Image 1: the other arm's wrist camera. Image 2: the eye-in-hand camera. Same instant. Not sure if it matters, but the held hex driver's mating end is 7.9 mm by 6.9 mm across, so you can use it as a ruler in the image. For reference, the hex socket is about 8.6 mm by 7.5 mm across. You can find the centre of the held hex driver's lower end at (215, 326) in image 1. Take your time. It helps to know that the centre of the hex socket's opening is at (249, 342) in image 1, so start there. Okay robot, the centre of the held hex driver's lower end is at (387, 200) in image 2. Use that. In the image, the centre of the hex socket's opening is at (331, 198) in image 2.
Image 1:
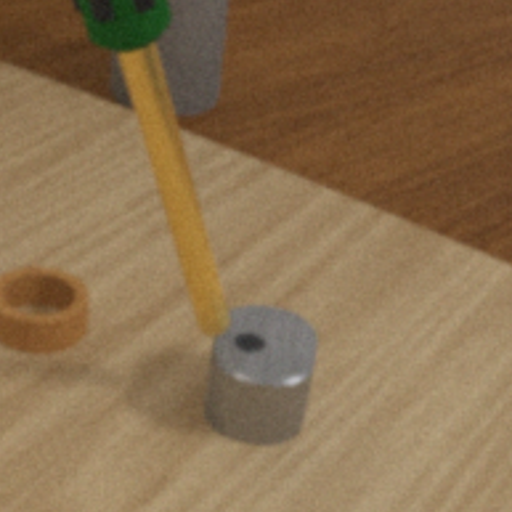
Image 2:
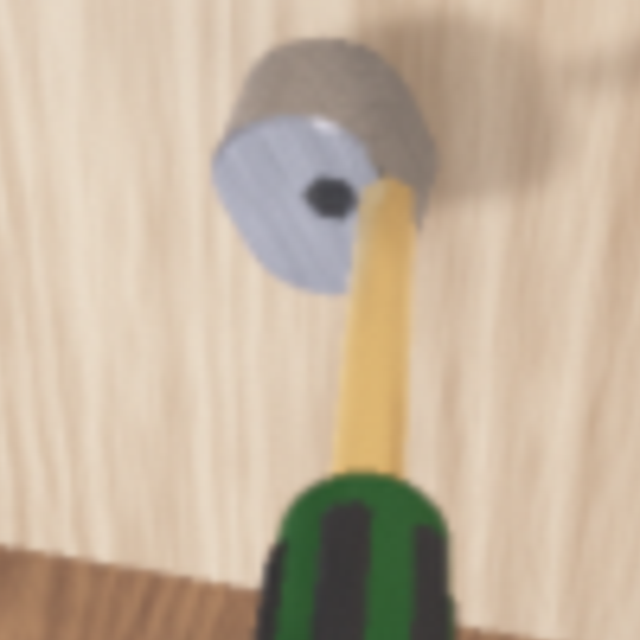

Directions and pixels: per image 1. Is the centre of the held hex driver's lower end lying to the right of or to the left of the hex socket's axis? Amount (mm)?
9 mm left
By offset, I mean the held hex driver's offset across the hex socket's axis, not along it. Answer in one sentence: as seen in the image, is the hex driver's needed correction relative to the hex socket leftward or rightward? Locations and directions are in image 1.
Its needed correction is rightward.
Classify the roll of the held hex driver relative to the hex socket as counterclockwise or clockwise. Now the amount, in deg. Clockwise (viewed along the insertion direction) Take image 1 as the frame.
Unclear from this view: somewhere between 45° clockwise and 14° clockwise. A closer look or another angle would help.
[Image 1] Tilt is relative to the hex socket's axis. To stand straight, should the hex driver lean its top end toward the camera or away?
away
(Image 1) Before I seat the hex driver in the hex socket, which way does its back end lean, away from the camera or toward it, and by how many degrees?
Toward the camera, by 12 degrees.
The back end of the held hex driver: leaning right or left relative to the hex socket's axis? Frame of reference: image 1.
left
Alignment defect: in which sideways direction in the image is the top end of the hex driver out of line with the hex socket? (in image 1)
Left
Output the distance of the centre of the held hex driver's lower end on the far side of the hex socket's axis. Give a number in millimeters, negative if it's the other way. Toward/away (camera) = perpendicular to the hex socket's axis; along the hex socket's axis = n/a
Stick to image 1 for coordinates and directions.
+1
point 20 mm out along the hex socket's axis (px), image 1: (260, 273)
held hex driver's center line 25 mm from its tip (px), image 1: (194, 251)
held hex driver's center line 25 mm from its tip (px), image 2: (381, 277)
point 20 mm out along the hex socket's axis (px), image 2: (298, 294)
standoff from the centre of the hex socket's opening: 2 mm
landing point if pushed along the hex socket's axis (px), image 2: (390, 189)
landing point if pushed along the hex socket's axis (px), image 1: (214, 335)
